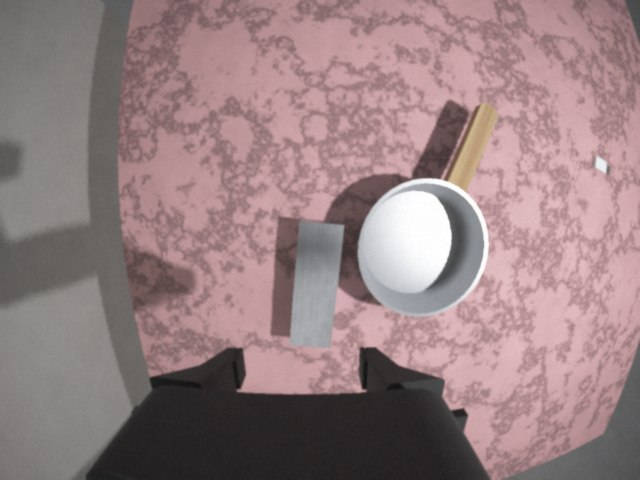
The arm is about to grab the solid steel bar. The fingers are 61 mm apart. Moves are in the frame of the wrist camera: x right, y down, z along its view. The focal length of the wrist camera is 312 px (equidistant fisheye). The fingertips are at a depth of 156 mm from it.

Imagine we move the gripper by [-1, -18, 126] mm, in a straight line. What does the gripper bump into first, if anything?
Nothing
